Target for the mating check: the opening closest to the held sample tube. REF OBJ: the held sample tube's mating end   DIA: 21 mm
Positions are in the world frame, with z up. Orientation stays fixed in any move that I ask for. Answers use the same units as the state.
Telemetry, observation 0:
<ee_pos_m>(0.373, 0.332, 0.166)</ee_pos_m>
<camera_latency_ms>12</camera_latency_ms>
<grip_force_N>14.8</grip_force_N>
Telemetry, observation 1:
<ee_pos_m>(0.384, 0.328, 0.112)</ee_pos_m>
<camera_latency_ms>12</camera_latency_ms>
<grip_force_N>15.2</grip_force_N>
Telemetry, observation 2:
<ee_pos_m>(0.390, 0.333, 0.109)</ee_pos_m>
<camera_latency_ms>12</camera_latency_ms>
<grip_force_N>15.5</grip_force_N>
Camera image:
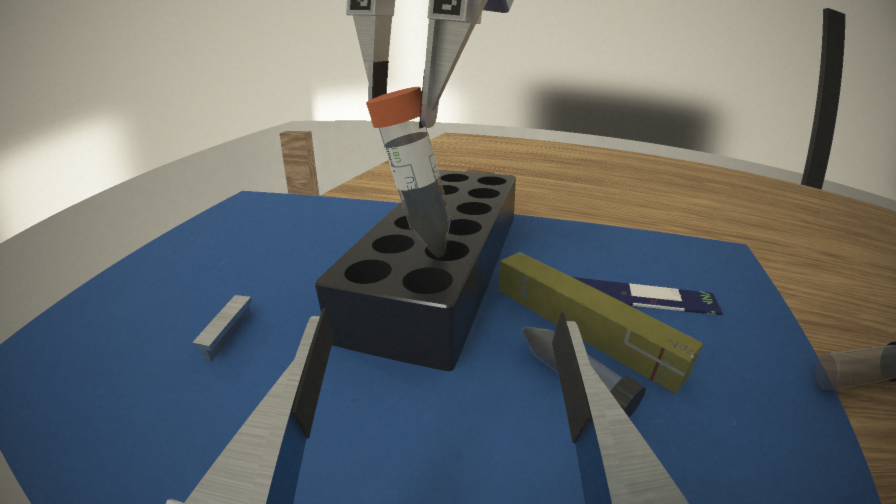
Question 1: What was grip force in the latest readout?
15.5 N
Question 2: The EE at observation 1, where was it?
(0.384, 0.328, 0.112)
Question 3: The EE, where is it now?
(0.390, 0.333, 0.109)
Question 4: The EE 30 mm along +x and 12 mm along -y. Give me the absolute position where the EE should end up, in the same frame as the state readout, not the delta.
(0.420, 0.321, 0.109)
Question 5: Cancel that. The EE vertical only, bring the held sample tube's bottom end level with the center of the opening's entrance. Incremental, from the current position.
(0.000, 0.000, -0.001)
